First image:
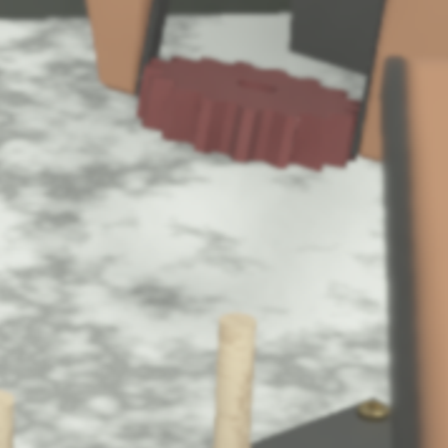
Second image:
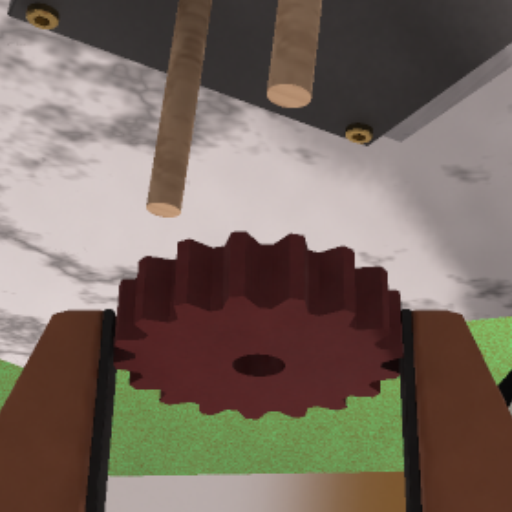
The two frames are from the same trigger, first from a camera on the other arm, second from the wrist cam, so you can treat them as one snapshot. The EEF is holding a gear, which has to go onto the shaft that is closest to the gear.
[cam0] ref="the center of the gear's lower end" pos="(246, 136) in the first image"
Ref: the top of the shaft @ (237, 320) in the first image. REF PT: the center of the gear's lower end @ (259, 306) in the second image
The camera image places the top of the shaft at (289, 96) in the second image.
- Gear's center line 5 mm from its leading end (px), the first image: (252, 103)
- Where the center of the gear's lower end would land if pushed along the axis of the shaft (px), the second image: (285, 90)
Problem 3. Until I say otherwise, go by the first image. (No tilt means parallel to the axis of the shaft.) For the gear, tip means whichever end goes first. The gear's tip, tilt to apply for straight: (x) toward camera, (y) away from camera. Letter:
y
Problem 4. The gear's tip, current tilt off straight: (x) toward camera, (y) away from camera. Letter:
x
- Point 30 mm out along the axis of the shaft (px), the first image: (246, 130)
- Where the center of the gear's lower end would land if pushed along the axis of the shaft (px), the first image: (237, 317)
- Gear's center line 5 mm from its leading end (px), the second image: (259, 345)
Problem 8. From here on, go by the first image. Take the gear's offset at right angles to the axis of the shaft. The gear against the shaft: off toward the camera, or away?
away
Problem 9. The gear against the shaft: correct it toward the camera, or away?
toward the camera
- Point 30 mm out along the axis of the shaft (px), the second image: (262, 321)
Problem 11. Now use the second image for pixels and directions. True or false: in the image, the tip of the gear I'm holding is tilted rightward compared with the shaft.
False
